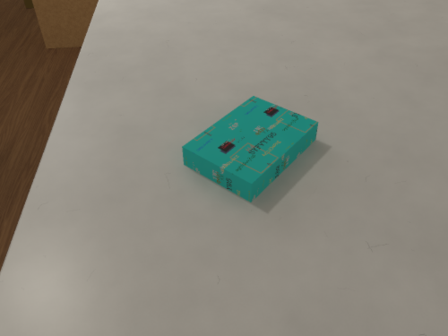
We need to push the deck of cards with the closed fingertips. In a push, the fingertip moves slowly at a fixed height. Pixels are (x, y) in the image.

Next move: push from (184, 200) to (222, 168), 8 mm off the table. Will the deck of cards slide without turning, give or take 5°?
Yes.
